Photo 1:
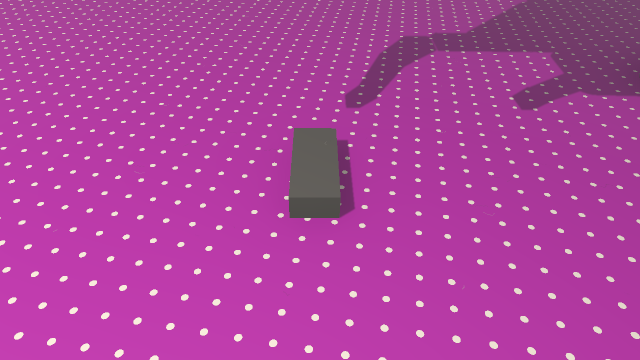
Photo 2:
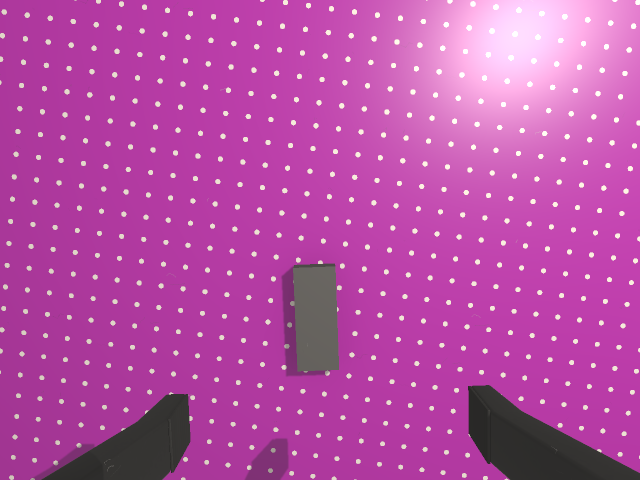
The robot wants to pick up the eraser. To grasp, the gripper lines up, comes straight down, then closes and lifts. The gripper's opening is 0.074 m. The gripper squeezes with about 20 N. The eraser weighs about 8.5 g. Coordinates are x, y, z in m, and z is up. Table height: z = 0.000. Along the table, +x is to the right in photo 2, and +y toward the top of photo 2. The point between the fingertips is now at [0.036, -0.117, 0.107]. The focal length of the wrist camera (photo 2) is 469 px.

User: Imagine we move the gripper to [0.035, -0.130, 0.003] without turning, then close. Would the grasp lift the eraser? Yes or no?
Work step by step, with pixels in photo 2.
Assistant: Open fingertips: [248, 344] and [400, 340]
Their height above the table: 0.003 m
Way in: clear.
The fingers overlap it by 0.008 m from their tips.
Width at the pads: 0.019 m
Once gripped, the pads press on it head-on.
Weight: about 8.5 g
Center of mass: [316, 316], 0.014 m horizontally from the middle of where it's gripped
The pads can hold that.
Answer: Yes

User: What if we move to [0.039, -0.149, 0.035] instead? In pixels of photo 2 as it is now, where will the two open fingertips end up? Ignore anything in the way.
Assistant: [246, 411] and [420, 406]

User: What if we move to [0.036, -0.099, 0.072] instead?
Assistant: [217, 318] and [436, 311]

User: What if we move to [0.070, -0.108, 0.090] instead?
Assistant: [319, 361] and [566, 354]

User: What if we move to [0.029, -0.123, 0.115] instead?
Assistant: [157, 453] and [453, 445]
